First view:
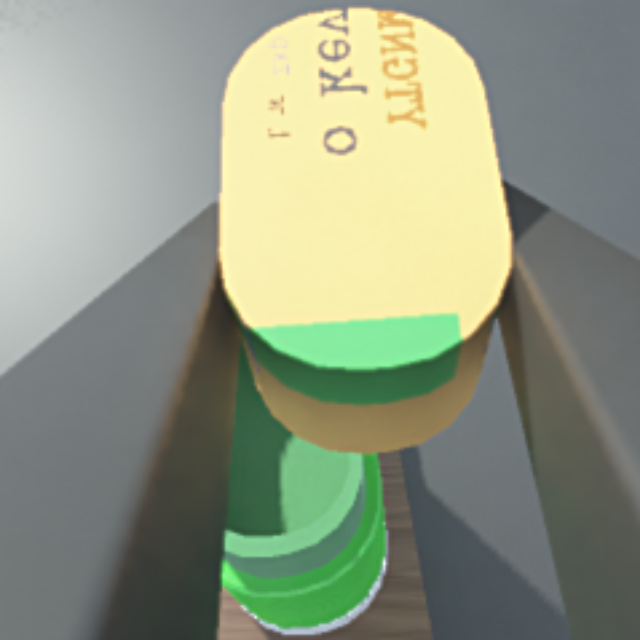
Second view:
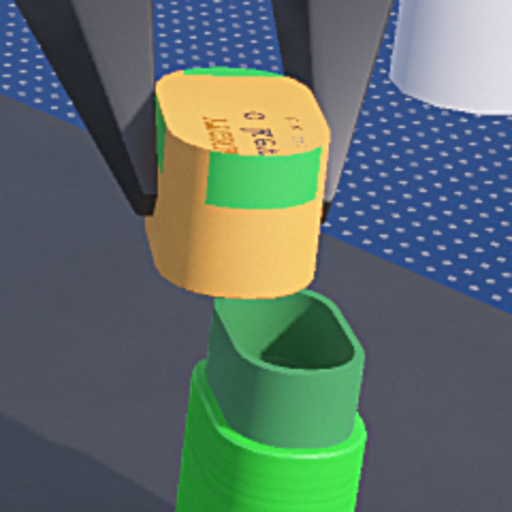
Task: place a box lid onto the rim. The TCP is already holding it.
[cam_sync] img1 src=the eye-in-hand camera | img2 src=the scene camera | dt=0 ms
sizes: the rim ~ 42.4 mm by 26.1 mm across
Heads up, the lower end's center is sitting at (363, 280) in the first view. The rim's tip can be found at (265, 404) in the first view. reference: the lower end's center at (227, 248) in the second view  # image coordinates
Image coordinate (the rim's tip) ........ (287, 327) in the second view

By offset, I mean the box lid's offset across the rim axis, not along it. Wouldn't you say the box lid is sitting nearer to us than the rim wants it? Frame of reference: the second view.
Yes
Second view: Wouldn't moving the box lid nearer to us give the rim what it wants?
No
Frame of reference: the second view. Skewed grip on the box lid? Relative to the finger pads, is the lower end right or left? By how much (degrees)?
1.4° right
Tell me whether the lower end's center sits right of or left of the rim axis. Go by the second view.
left
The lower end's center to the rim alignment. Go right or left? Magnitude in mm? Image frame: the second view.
14 mm right
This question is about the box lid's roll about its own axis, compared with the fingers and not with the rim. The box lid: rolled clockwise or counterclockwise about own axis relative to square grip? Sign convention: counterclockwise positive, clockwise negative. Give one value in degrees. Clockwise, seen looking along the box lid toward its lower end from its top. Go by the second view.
0.0
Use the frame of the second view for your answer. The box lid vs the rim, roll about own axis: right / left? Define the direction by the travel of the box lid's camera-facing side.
left
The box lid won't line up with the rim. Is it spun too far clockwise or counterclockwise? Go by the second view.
It's spun 5.1° too far clockwise.
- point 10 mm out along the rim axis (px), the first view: (256, 380)
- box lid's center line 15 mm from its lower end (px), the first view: (361, 227)
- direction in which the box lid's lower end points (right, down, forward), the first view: [-0.01, 0.57, 0.82]
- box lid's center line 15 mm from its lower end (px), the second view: (234, 177)
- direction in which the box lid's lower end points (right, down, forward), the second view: [-0.03, 0.89, 0.46]
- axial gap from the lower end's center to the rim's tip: 21 mm
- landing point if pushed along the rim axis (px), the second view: (215, 344)
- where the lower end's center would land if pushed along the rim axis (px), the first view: (367, 339)
